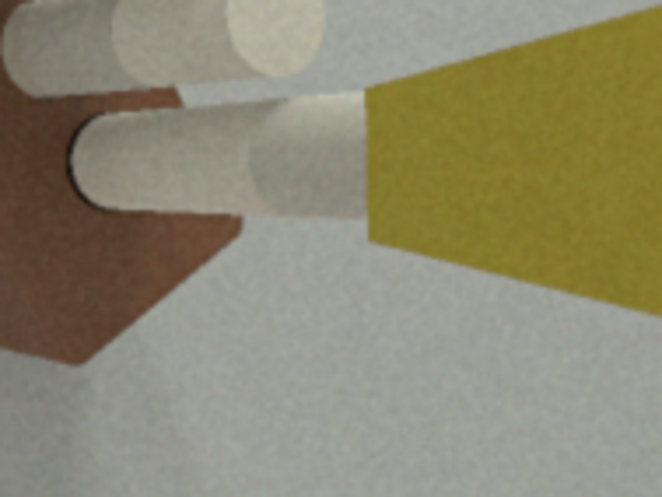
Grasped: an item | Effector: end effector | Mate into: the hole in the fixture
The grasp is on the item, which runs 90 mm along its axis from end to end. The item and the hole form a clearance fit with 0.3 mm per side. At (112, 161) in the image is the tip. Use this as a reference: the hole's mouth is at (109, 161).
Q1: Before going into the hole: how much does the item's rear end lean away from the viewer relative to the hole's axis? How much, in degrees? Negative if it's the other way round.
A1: -5
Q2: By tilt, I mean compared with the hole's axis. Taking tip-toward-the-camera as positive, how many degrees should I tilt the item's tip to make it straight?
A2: 5 degrees
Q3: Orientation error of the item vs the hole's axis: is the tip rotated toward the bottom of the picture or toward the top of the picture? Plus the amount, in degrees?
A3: 0°
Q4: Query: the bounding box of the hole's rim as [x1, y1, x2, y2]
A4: [66, 112, 150, 211]
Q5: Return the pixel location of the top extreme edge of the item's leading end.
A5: (111, 118)
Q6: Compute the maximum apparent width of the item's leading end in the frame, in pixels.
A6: 85 px
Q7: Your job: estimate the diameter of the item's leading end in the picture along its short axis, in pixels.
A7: 76 px
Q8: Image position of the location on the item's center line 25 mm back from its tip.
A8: (206, 159)
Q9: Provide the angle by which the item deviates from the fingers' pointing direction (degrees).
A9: 0°
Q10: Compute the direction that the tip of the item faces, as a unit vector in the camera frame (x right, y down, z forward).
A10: [-0.42, 0.03, 0.91]
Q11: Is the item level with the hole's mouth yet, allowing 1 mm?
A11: yes
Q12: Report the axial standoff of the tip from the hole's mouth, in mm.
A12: 0.9 mm
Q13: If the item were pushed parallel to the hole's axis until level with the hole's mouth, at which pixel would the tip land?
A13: (108, 161)
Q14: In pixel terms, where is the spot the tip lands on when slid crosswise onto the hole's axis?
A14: (112, 161)
